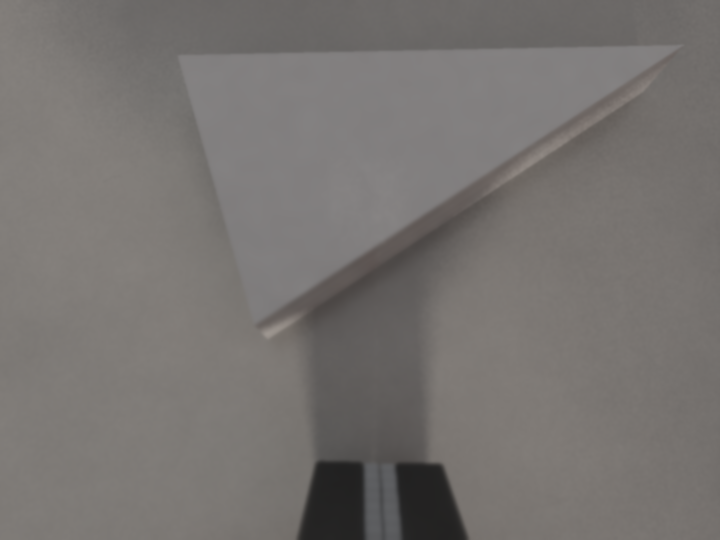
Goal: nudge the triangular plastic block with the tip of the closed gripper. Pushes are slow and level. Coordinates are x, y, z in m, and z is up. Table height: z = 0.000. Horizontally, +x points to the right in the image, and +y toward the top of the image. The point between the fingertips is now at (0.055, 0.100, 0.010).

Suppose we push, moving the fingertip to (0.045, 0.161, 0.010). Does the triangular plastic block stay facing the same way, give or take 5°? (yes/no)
no

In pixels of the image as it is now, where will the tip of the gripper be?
(313, 111)
